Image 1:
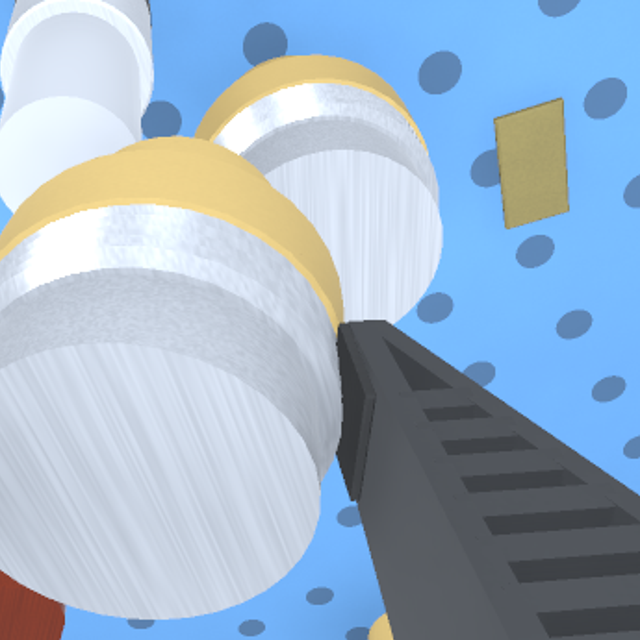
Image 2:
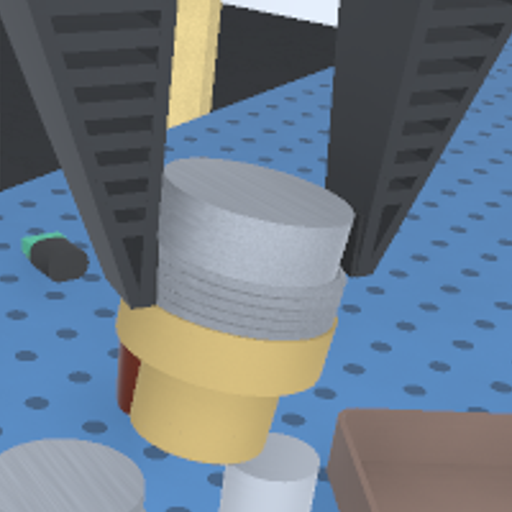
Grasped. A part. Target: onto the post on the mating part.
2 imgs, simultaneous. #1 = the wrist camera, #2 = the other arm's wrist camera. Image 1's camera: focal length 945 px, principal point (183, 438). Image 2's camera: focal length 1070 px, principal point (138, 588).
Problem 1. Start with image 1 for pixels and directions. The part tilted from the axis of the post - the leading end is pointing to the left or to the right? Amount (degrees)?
8 degrees right
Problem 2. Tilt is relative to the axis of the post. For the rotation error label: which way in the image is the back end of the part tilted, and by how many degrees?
Left, 8°
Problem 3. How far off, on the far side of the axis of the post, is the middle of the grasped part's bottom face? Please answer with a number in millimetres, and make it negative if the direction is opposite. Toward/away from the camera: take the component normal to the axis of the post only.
10
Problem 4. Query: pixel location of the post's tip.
(67, 170)
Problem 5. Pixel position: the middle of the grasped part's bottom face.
(179, 240)
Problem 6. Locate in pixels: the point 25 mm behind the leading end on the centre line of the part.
(162, 325)
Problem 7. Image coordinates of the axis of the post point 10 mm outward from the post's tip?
(64, 199)
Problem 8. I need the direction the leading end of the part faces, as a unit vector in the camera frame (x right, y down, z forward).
[0.09, -0.65, 0.75]
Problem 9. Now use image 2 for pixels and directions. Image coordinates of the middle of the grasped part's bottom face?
(197, 428)
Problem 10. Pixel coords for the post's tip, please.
(273, 456)
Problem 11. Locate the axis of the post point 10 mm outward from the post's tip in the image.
(279, 422)
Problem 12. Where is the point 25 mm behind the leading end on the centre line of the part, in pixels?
(220, 339)
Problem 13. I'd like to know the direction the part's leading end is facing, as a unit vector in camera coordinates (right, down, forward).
[-0.20, 0.79, 0.58]
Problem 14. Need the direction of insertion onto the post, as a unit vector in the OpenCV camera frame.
[-0.07, 0.78, 0.63]
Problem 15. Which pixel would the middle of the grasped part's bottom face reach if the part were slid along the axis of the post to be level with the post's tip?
(195, 444)
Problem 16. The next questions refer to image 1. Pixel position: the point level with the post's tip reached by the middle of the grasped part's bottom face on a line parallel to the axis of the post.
(178, 226)
